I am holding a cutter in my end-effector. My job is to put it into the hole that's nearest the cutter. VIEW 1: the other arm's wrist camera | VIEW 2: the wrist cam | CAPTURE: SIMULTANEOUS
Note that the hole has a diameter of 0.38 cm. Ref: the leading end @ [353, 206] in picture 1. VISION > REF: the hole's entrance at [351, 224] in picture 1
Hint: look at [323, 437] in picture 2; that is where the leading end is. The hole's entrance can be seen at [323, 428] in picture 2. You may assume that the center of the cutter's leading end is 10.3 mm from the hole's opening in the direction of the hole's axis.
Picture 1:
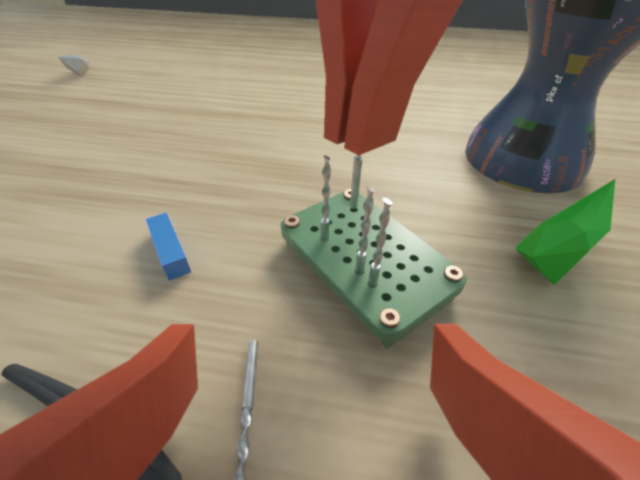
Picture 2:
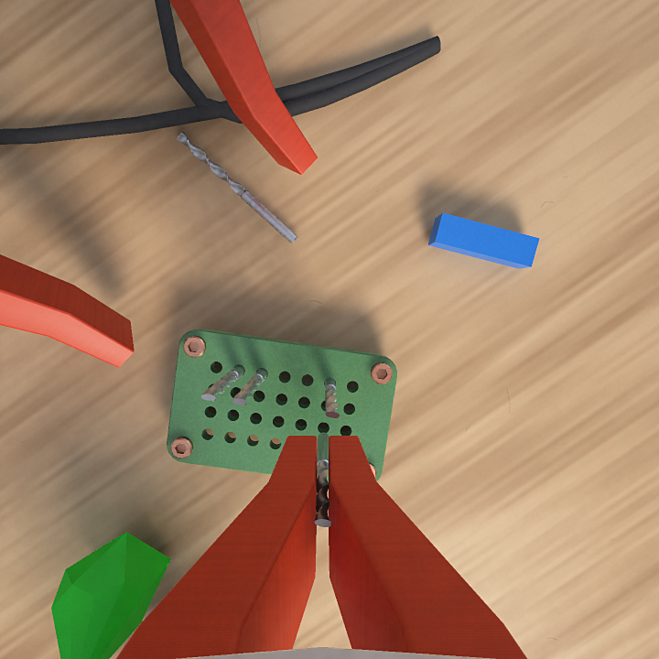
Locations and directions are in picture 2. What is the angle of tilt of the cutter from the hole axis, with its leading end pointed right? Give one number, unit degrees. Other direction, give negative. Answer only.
0.0
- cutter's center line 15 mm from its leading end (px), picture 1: [356, 176]
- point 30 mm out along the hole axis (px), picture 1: [357, 165]
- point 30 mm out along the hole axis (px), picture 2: [323, 461]
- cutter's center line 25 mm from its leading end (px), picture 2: [323, 468]
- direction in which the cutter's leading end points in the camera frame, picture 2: [-0.01, -0.07, 1.00]
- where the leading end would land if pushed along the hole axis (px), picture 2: [323, 427]
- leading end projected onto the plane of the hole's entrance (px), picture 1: [351, 224]
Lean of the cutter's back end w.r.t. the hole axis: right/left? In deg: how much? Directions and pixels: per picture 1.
0.0°
